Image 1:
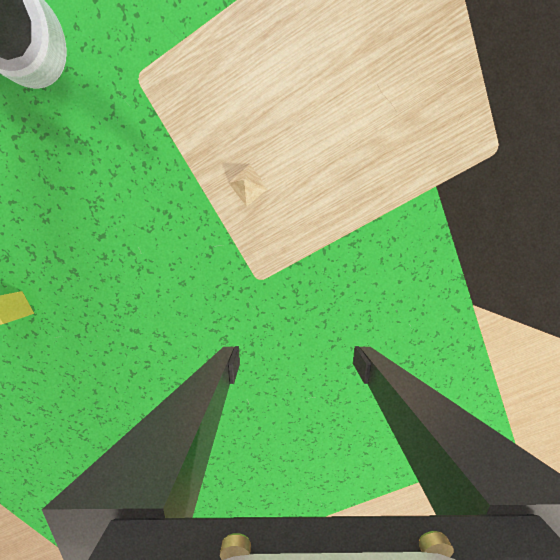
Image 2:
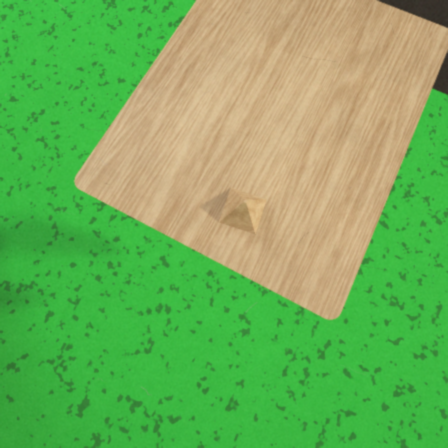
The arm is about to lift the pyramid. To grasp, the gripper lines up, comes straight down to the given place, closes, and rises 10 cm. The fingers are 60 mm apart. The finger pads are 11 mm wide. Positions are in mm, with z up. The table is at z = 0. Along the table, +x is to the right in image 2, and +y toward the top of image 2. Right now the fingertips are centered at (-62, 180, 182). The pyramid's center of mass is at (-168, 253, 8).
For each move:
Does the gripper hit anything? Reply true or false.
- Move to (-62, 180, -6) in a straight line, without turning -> true
